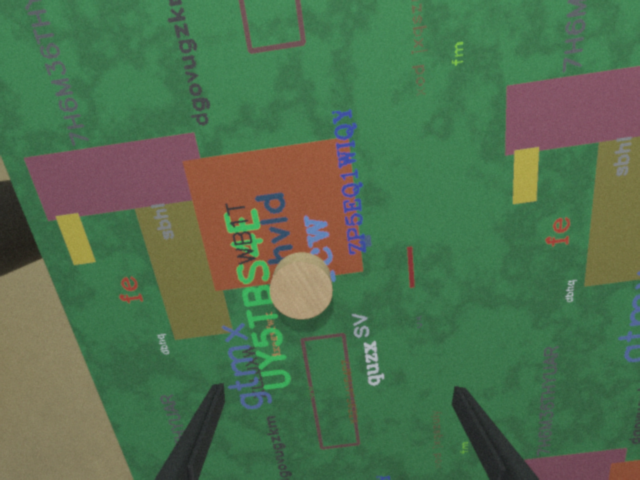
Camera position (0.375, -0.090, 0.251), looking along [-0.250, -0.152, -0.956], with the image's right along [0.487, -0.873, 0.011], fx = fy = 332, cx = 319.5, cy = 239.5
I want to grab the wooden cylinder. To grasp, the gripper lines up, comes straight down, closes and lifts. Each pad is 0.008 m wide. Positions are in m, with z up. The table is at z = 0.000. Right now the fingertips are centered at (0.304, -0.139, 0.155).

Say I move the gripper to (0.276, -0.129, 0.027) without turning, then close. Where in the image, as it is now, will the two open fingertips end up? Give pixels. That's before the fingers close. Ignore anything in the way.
(242, 287) and (351, 289)

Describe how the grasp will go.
The fingers miss it, and close on air.

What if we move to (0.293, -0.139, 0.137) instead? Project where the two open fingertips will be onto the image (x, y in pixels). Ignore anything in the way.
(225, 379) and (418, 381)

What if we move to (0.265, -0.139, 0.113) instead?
(214, 386) and (373, 388)

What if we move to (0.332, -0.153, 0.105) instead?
(304, 286) and (468, 289)

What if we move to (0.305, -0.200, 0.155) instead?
(375, 455) and (584, 457)

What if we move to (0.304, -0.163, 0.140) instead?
(289, 388) and (486, 390)

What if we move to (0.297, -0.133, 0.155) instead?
(201, 399) and (427, 401)

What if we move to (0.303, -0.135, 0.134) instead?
(229, 350) and (422, 353)

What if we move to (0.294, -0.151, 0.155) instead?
(244, 425) and (463, 427)
